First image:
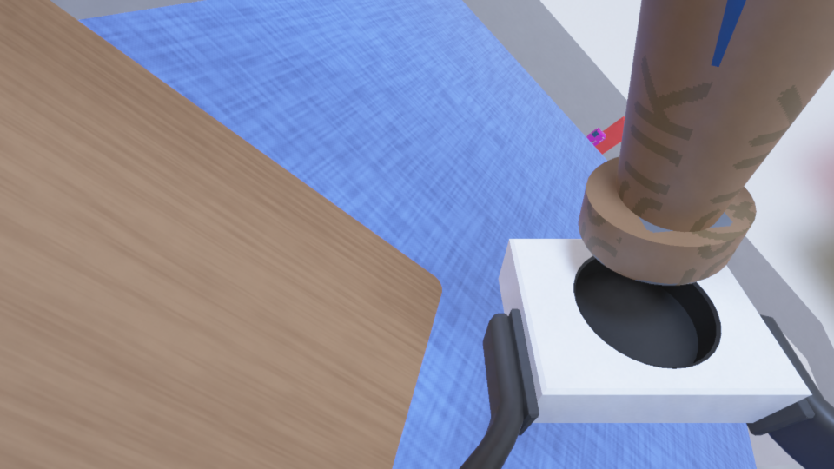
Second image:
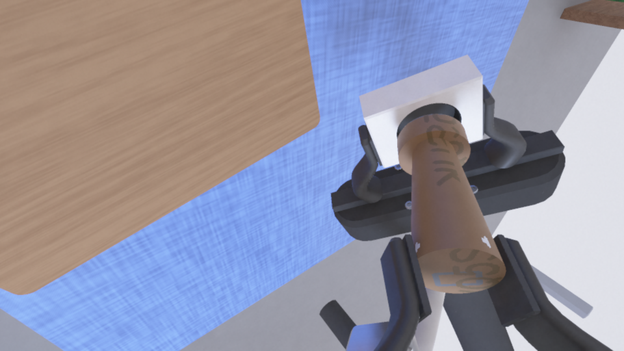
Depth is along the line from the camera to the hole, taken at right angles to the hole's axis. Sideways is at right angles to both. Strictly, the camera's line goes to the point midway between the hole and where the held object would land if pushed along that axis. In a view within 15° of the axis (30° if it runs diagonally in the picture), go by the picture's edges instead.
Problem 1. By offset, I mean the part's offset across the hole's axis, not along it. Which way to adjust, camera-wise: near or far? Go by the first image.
Near.
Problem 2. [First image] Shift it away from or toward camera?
Toward
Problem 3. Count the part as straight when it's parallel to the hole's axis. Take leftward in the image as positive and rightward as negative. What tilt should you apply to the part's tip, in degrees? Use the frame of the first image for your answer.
8°
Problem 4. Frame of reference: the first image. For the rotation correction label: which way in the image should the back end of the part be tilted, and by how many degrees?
Right, 8°
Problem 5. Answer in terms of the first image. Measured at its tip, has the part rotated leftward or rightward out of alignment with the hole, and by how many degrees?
Rightward, 8°
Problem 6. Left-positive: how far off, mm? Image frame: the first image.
6 mm
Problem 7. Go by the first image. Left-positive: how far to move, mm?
-6 mm
